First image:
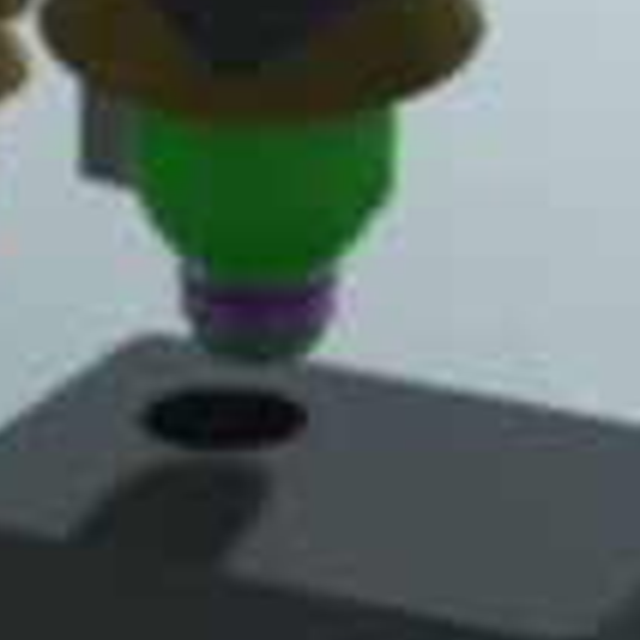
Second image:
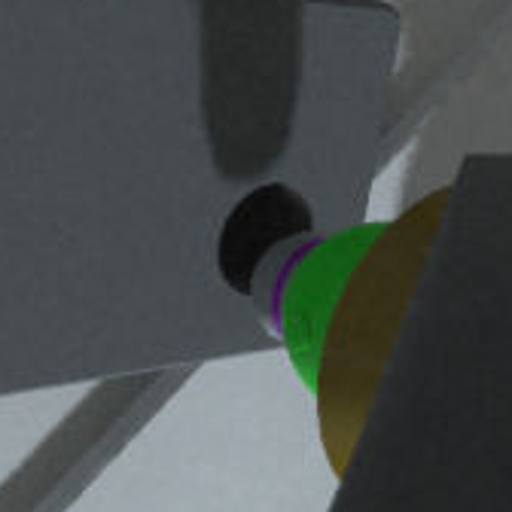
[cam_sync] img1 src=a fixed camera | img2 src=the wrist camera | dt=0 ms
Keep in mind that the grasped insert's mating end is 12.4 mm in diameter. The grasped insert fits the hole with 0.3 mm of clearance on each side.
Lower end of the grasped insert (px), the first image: (258, 333)
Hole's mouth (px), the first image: (223, 418)
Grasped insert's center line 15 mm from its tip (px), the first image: (259, 160)
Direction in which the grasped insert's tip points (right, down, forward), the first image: [-0.01, 0.90, 0.43]
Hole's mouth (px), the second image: (267, 239)
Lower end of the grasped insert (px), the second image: (289, 281)
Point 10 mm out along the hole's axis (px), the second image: (327, 271)
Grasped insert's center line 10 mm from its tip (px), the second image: (347, 306)
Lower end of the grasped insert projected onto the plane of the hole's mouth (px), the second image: (250, 260)
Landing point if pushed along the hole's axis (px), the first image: (258, 412)
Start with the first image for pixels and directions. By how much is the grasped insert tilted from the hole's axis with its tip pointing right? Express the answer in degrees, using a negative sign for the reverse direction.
-1
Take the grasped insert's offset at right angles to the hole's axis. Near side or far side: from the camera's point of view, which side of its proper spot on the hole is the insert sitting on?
Far side
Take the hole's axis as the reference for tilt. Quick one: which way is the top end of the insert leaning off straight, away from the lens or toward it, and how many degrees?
Toward the lens, 8°
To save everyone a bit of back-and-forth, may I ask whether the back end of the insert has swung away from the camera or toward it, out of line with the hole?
Toward
